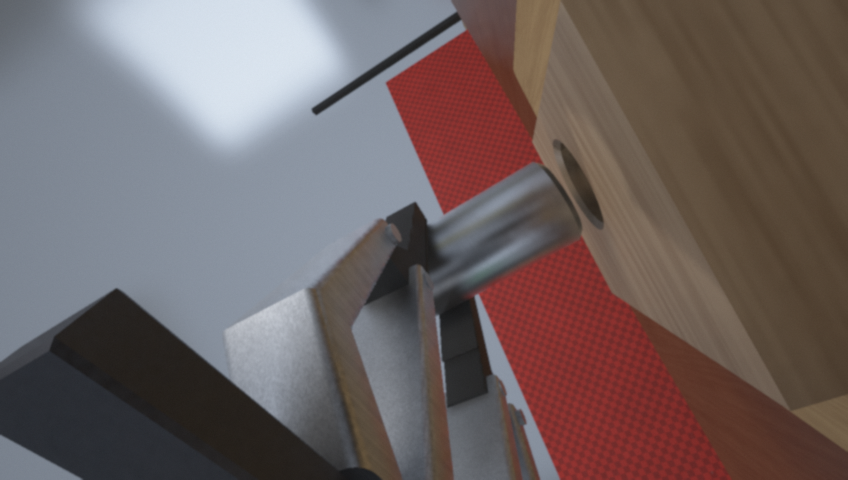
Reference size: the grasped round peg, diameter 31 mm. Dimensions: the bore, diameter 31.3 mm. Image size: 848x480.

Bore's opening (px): [576, 184]
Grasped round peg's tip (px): [559, 198]
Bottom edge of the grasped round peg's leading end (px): [580, 231]
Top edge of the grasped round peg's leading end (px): [539, 164]
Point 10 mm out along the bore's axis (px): [549, 198]
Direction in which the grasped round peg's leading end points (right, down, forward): [0.85, -0.50, -0.19]
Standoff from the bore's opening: 7.2 mm
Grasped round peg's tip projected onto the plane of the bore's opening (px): [580, 188]
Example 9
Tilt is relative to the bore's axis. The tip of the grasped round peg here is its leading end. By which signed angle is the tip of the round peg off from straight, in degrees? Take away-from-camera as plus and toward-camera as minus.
+3°
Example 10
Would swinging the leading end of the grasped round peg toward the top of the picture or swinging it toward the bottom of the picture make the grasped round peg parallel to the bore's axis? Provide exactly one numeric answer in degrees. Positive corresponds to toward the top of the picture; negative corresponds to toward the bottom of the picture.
-4
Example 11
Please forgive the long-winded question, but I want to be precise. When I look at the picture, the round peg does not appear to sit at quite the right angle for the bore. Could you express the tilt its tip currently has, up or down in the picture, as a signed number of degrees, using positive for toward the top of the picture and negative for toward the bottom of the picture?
+4°
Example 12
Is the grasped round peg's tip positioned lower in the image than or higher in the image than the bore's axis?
Lower
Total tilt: 4 degrees
